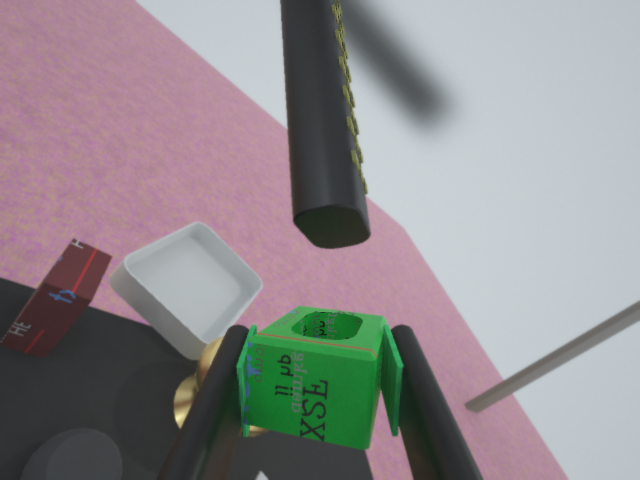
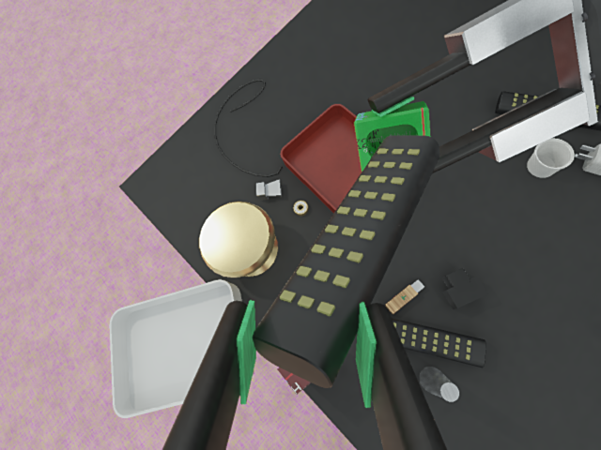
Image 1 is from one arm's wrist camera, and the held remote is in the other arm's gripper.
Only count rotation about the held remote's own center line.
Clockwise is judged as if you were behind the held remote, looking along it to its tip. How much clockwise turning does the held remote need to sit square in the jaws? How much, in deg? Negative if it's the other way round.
19
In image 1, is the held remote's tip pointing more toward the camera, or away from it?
toward
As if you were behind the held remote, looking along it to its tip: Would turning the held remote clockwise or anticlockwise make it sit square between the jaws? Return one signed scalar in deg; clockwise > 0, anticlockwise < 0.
19
